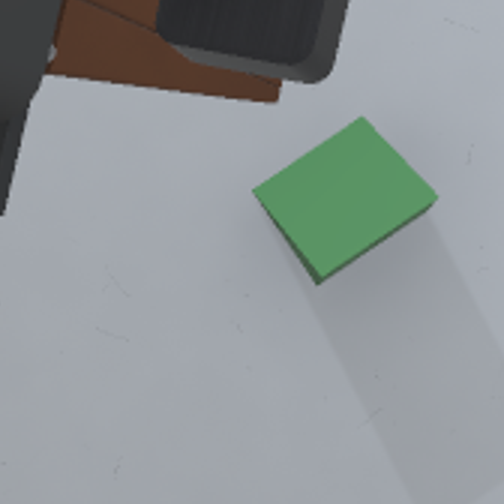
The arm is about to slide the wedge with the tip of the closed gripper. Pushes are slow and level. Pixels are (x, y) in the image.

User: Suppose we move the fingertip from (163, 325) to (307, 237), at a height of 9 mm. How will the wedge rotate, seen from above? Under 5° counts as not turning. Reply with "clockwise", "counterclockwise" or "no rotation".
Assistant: no rotation
